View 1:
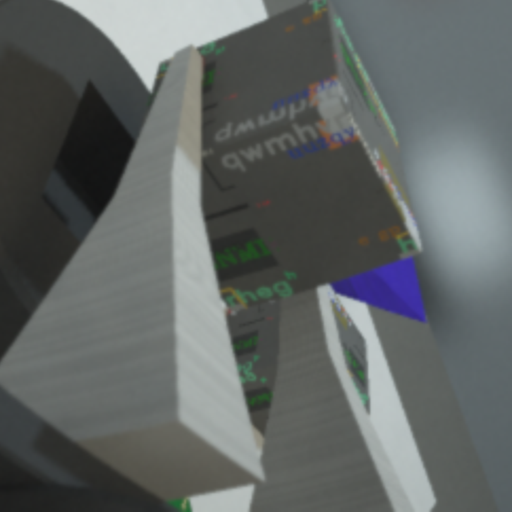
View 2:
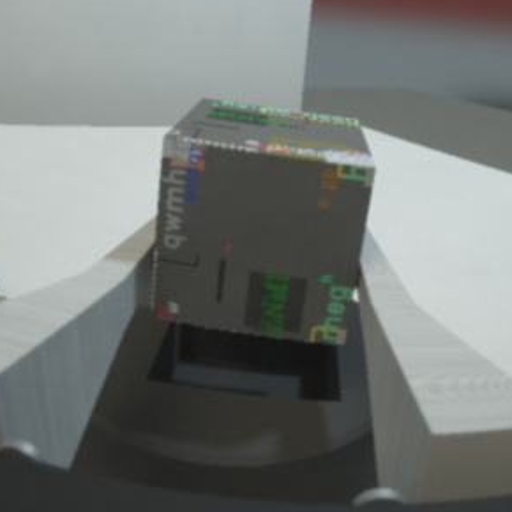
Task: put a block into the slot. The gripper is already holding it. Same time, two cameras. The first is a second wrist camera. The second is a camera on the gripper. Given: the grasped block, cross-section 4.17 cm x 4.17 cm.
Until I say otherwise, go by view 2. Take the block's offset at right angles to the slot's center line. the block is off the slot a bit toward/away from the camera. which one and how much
toward, 3 mm
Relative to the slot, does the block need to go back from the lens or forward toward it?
Back from the lens, 3 mm.
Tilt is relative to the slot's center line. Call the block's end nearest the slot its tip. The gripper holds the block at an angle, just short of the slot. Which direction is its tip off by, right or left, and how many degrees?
Left, 2 degrees
